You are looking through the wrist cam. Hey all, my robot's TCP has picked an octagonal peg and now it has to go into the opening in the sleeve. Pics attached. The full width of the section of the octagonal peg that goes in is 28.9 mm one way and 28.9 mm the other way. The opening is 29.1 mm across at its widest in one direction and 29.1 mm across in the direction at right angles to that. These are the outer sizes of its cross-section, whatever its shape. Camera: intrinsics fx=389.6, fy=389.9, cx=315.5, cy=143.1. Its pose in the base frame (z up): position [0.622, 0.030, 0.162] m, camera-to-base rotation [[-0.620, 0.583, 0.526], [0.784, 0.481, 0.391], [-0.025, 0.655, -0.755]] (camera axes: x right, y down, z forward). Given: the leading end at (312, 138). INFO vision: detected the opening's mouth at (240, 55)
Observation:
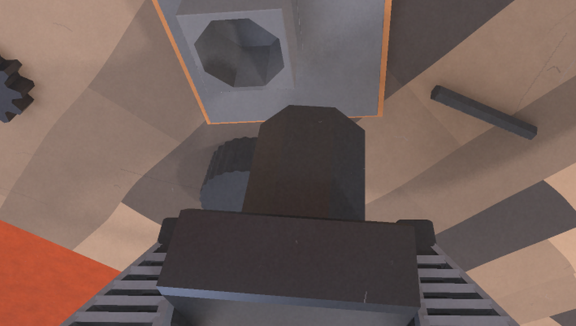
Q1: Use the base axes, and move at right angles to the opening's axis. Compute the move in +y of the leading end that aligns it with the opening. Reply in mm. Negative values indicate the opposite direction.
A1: -20.3

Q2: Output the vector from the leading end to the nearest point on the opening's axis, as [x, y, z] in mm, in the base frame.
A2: [15.7, -20.3, 0.4]

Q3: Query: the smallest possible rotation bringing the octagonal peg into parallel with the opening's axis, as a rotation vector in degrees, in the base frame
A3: [-3, -3, 1]

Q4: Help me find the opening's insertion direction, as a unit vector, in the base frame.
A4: [-0.14, -0.13, -0.98]

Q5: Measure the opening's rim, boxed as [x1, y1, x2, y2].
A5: [195, 18, 283, 87]

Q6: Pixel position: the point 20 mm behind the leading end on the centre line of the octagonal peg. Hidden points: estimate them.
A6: (306, 199)

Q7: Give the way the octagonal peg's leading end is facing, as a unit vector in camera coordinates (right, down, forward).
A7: [0.08, -0.79, 0.61]

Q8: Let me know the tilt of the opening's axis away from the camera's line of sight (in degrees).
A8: 40

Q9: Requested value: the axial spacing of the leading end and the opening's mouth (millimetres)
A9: 36.4

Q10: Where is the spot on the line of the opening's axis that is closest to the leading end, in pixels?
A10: (223, 137)

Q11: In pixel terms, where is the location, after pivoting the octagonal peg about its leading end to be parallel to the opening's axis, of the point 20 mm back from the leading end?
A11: (311, 199)

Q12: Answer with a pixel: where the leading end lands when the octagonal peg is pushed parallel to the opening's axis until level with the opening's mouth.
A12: (314, 56)

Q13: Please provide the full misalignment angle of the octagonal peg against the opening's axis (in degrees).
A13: 4
